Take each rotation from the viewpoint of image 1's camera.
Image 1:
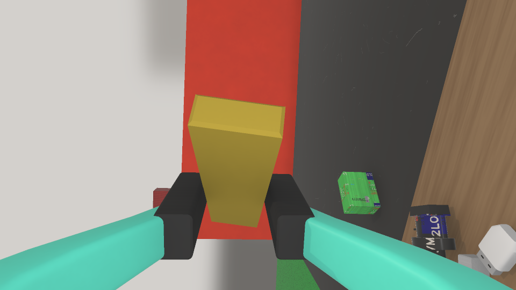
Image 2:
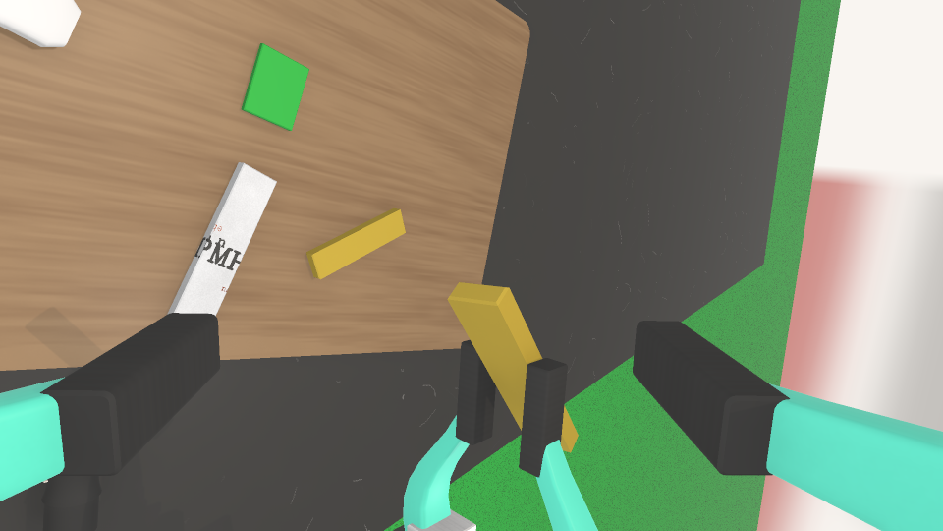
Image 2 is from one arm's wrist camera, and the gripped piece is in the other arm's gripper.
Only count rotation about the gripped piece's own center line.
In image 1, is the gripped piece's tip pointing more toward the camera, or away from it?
away
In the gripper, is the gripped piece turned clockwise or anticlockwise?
clockwise
